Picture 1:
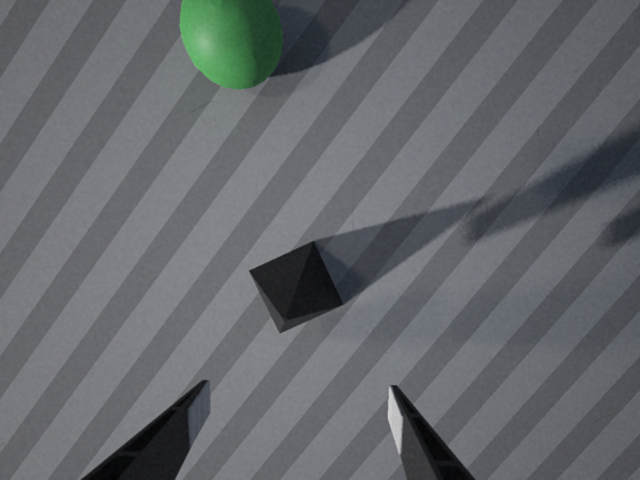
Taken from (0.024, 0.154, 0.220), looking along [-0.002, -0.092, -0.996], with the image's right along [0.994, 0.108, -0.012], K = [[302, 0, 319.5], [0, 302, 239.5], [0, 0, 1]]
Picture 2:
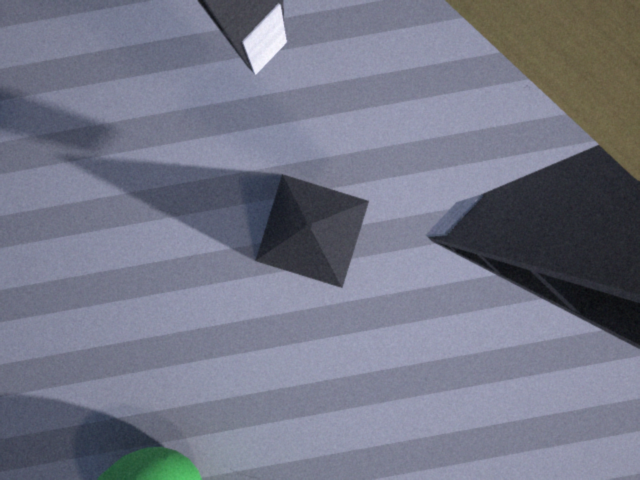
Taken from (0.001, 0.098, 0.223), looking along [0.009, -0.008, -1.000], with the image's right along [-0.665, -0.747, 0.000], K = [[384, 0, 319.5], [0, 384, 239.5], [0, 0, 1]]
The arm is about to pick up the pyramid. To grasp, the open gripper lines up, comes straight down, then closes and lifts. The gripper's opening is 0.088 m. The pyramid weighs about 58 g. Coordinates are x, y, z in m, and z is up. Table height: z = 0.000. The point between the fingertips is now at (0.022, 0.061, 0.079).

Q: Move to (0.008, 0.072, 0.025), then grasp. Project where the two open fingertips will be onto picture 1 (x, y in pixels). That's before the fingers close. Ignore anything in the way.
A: (220, 330) and (351, 334)

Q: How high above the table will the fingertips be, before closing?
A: 0.025 m

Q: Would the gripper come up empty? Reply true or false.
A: true

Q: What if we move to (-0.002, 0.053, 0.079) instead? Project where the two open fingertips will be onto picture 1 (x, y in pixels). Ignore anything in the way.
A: (160, 407) and (336, 412)
